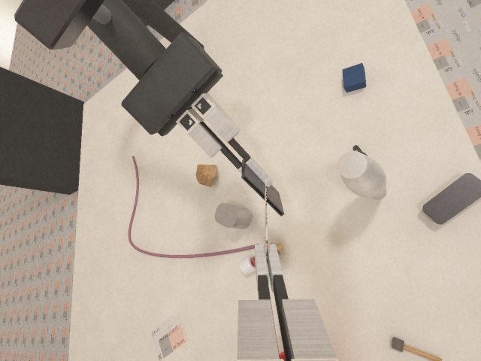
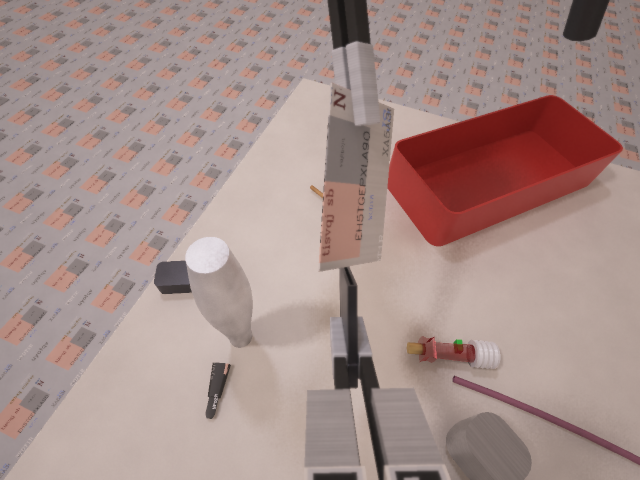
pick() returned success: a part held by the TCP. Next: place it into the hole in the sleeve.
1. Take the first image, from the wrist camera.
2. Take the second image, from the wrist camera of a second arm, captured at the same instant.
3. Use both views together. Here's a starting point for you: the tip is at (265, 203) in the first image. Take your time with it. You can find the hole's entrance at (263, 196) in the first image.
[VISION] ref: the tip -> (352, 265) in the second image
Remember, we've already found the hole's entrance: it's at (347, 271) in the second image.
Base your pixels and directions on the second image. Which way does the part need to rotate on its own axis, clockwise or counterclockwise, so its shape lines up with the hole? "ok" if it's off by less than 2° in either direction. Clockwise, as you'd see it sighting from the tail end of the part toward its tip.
counterclockwise
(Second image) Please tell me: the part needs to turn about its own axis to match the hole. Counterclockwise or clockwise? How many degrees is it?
counterclockwise, 42°
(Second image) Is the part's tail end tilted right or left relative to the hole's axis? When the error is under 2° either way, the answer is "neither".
right
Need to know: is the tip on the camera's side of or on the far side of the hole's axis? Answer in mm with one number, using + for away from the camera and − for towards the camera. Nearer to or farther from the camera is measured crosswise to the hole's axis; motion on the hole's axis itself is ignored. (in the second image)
6.8
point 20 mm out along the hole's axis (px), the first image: (264, 206)
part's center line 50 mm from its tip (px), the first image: (265, 237)
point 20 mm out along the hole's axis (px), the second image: (346, 232)
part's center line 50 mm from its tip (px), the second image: (360, 170)
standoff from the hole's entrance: 1.6 mm
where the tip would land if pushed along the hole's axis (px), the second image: (352, 268)
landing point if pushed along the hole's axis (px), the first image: (265, 202)
